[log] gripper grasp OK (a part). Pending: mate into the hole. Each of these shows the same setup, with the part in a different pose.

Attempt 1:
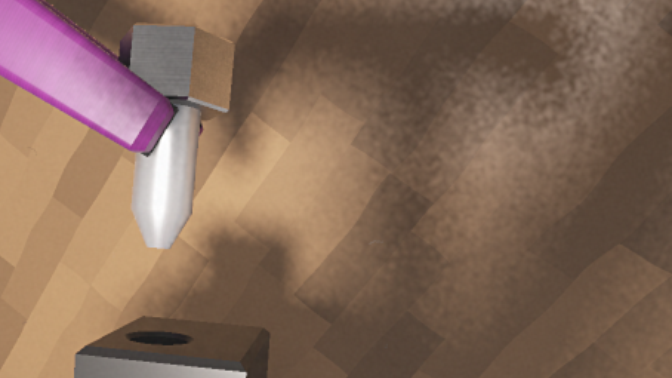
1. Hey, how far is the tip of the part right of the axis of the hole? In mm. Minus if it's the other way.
-1.2
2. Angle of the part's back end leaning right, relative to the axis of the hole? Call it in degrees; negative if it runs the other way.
+2
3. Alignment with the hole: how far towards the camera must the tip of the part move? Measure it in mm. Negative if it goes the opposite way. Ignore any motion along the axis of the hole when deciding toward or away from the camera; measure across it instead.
-6.5
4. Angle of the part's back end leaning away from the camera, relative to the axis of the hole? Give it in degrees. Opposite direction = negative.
+4
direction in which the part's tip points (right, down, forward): [-0.09, 1.00, 0.01]

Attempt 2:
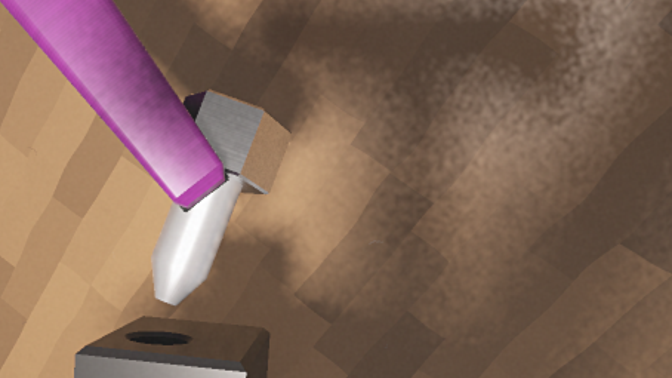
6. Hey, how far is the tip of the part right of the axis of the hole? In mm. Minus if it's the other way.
+0.8
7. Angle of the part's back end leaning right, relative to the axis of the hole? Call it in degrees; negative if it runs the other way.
+18
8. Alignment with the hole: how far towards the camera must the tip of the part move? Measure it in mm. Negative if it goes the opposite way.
-4.6
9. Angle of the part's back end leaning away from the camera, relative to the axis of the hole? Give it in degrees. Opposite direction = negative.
+5
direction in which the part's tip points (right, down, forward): [-0.36, 0.93, -0.03]

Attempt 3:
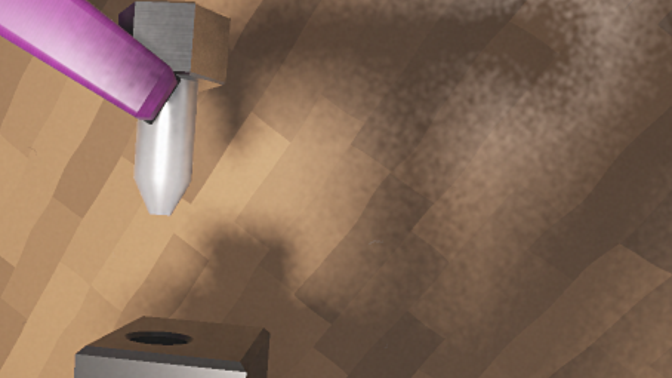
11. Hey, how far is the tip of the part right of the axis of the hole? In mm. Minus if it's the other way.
-1.2
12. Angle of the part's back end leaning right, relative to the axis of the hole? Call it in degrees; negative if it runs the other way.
+1
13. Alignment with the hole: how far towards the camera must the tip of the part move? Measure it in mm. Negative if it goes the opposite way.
+2.0
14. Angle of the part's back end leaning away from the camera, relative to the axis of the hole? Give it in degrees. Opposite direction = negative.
0
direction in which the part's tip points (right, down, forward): [-0.08, 0.99, 0.09]

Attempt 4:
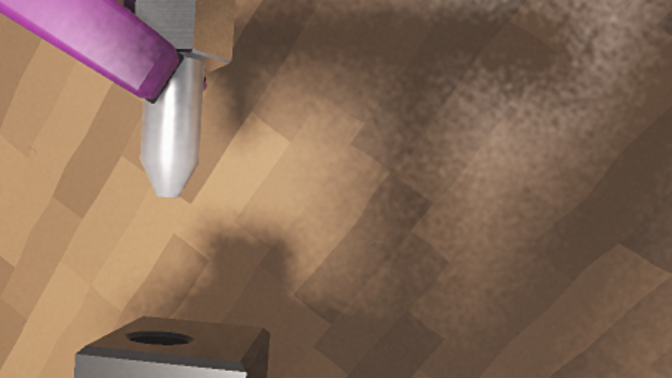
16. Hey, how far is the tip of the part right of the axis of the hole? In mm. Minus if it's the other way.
0.0
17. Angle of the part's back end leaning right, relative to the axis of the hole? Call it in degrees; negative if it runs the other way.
0
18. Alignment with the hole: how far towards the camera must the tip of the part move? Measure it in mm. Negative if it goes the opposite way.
0.0
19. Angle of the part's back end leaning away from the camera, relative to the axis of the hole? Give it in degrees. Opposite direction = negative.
0
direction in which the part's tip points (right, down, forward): [-0.06, 0.99, 0.08]

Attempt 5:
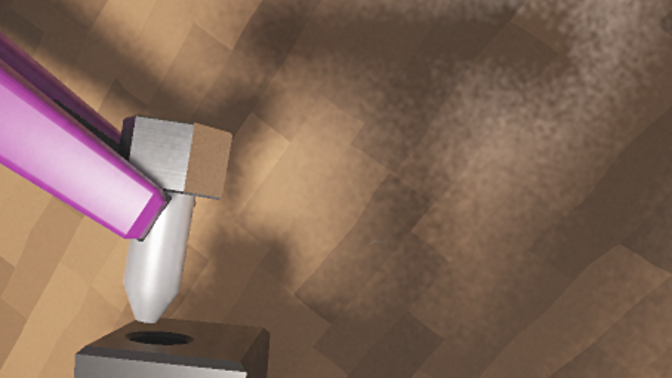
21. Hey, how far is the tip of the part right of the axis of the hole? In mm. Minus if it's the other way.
-2.8
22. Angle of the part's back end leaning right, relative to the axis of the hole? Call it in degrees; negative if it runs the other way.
+6
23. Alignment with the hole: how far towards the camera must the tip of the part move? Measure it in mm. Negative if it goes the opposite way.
+0.9
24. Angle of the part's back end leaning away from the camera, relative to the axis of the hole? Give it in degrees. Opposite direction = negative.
-1
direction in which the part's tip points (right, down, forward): [-0.16, 0.98, 0.09]

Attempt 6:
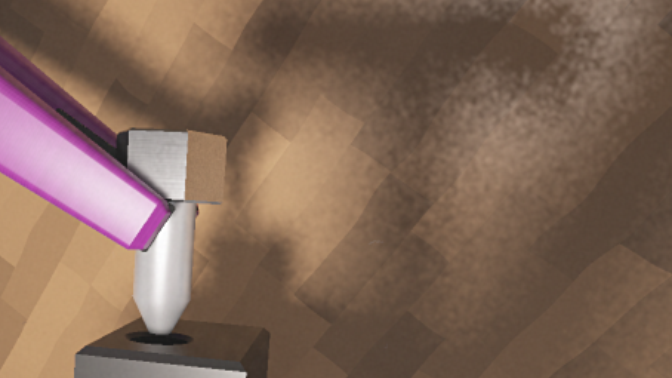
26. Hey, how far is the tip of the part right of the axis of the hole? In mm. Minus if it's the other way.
+0.1
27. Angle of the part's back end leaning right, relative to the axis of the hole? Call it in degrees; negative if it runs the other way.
0
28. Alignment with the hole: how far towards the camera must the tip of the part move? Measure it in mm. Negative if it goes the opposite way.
+0.1
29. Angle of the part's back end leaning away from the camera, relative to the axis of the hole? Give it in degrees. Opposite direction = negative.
0
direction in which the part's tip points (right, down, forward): [-0.06, 0.99, 0.08]

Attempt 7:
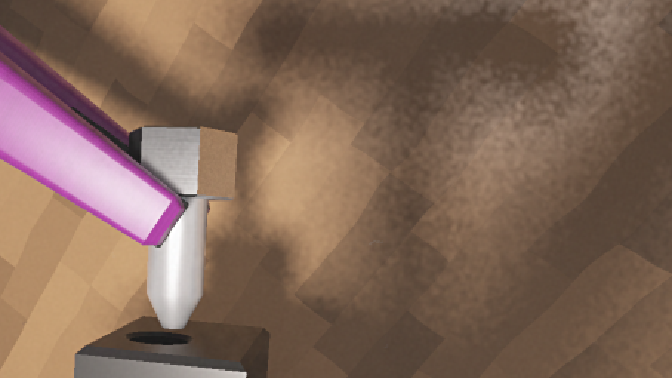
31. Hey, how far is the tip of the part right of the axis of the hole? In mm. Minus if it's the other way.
+2.6
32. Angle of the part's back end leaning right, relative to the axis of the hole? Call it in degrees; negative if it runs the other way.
-1
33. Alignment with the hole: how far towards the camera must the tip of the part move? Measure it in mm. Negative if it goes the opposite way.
+1.7
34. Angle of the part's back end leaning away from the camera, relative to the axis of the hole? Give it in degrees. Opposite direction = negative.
+2
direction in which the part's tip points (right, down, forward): [-0.05, 1.00, 0.05]

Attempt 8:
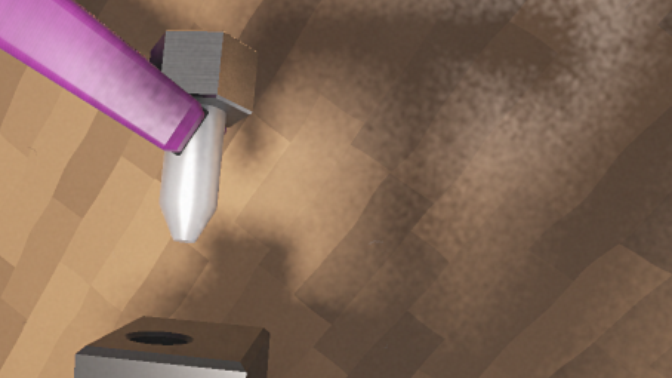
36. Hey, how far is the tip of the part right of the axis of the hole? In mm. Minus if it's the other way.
+3.7
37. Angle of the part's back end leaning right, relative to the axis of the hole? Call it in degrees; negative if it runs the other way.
+3
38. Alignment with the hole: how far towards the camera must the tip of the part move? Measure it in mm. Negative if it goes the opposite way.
-1.1
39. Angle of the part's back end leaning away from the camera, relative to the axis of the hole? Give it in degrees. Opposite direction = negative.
+10
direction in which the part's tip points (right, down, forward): [-0.10, 0.99, -0.10]
